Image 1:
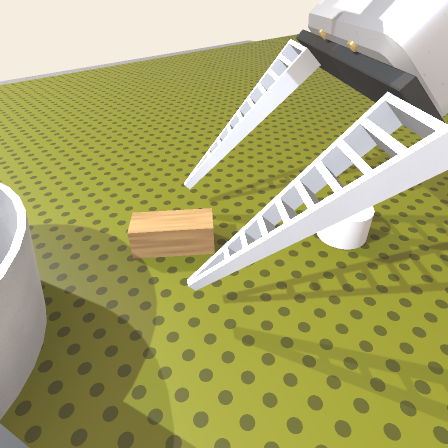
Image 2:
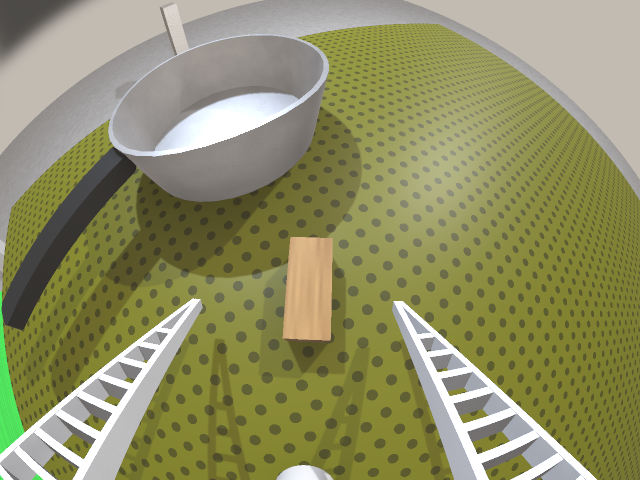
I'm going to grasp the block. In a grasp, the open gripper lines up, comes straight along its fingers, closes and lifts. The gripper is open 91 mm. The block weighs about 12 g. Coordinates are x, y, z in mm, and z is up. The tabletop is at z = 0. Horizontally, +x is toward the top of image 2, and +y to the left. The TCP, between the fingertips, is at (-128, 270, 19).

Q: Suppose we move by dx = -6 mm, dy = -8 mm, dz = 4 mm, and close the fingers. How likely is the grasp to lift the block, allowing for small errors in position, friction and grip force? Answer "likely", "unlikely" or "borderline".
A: unlikely

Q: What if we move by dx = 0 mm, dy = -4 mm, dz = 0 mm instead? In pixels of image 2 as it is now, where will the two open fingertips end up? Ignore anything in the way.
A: (209, 304) and (401, 305)

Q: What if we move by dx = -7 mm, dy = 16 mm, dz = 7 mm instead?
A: (164, 311) and (361, 320)

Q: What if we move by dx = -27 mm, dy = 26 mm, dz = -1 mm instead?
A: (153, 351) and (338, 367)

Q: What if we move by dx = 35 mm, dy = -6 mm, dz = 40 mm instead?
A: (192, 193) and (423, 193)

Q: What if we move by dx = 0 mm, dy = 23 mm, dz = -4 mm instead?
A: (166, 301) and (343, 308)

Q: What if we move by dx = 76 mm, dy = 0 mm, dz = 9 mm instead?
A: (221, 167) and (379, 165)
